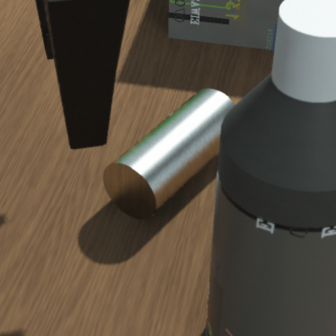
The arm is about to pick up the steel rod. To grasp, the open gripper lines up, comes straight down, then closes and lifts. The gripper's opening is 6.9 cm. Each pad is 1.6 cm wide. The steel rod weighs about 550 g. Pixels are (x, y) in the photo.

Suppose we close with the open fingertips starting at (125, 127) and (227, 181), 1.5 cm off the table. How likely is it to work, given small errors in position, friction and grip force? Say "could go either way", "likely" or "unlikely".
likely
